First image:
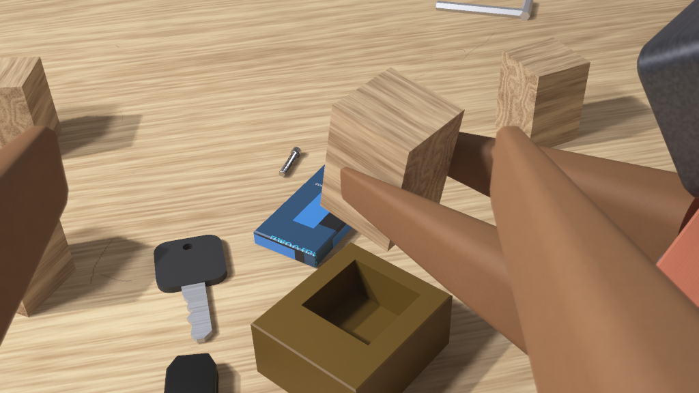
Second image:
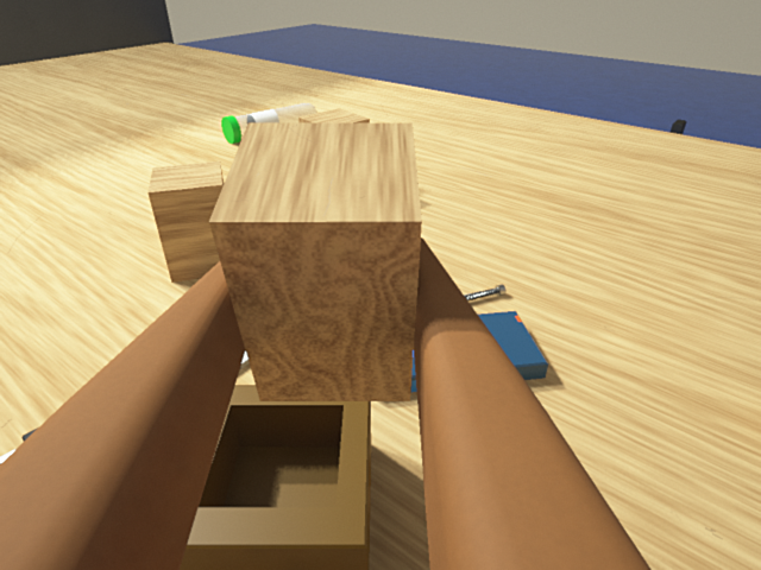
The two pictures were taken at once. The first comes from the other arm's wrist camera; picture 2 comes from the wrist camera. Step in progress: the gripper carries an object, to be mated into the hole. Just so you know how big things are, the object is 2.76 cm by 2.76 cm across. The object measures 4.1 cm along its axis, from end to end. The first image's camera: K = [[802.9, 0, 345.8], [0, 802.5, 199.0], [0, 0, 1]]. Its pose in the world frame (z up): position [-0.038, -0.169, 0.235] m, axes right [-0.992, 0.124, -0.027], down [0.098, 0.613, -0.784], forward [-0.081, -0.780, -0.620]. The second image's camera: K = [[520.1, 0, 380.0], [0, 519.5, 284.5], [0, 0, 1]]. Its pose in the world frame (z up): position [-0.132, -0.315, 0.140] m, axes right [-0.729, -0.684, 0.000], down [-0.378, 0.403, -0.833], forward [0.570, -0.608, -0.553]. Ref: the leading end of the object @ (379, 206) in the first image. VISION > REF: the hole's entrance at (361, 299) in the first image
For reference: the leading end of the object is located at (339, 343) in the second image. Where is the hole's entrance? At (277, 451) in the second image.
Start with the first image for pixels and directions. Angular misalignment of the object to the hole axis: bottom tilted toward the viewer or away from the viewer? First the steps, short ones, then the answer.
If it were straight, the object would be seen about 51° from end-on
It's seen about 45° from end-on
Its tail end leans 51 - 45 = 6° toward the viewer, so its bottom points away from the viewer
Final answer: away
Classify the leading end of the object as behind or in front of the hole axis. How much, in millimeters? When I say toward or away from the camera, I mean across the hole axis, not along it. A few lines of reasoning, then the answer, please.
The first image: bottom at (379, 206), hole at (361, 299)
The second image: bottom at (339, 343), hole at (277, 451)
Let g be the gap along the axis, d the offset away from the first image's camera, and s the offset to the right in the first image
s ≈ 6.4 mm
In the first image it looks 30.0 mm out along the axis: 0.7 g + 0.71 d - 0.01 s = 30.0
In the second image it looks 15.4 mm across the axis (right is positive): 0.93 d + 0.38 s = 15.4
Solving: g = 28.8 mm, d = 13.9 mm
Final answer: behind, 13.9 mm
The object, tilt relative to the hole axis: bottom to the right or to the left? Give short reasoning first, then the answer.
Bottom at (379, 206)
30 mm back along its center line: (393, 136)
If it were straight, that would be at (379, 128)
The difference has a component of 13.7 px to the right
At about 3.34 px/mm, that's 13.7 / 3.34 = 4.1 mm
Its tail end leans asin(4.1 / 30) = 8° that way, so its bottom points to the left
Final answer: left
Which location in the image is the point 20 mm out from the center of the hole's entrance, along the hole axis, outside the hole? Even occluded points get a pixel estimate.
(360, 255)
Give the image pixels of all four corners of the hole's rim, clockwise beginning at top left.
(301, 305), (355, 259), (420, 294), (368, 345)
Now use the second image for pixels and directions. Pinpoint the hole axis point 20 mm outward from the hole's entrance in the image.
(267, 387)
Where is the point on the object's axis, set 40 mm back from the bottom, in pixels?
(324, 171)
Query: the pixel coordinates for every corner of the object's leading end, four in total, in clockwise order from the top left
(280, 295), (404, 295), (410, 401), (260, 401)
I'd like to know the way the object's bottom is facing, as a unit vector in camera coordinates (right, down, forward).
[0.00, 0.72, 0.69]
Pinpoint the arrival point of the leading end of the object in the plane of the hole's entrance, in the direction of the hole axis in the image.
(344, 437)
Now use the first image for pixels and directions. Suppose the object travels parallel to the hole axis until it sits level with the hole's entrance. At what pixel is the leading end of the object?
(379, 270)
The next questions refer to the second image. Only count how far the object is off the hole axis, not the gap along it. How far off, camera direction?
0.8 mm too far from the camera.
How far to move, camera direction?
0.8 mm toward the camera.
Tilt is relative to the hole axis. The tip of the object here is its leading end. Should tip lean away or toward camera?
toward
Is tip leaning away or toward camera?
away
